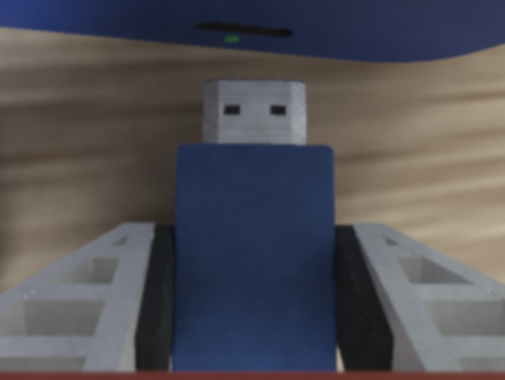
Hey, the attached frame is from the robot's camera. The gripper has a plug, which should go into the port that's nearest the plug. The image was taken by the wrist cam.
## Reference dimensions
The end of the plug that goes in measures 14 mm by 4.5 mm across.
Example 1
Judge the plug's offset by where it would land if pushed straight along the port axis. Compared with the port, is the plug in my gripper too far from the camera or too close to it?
It's too far from the camera.
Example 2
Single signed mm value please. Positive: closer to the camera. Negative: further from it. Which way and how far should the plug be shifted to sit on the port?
2.2
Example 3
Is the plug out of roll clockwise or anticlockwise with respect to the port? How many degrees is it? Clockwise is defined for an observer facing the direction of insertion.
Anticlockwise, 22°
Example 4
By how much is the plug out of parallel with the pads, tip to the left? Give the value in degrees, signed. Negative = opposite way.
-1
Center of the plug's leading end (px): (254,81)
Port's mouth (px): (247,29)
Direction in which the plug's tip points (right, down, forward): [0.01, -0.98, 0.19]
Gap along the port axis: 6.9 mm
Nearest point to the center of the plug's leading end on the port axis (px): (247,78)
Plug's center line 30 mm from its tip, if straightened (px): (255,307)
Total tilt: 1°
